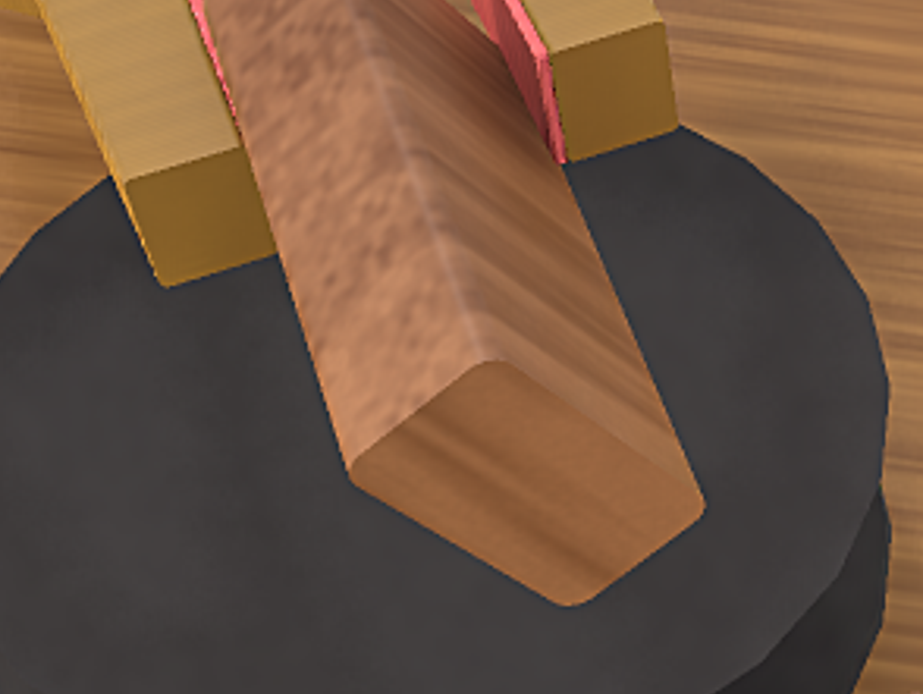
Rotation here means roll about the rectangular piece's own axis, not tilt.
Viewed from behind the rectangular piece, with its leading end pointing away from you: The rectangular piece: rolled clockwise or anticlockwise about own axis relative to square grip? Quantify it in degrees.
Clockwise, 31 degrees
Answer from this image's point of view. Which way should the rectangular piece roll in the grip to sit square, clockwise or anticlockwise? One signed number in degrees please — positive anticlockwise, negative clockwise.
-31
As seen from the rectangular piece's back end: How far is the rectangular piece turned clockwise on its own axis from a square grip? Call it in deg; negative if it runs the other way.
31
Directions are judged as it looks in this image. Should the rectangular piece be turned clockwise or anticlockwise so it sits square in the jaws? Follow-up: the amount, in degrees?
Clockwise, 31 degrees
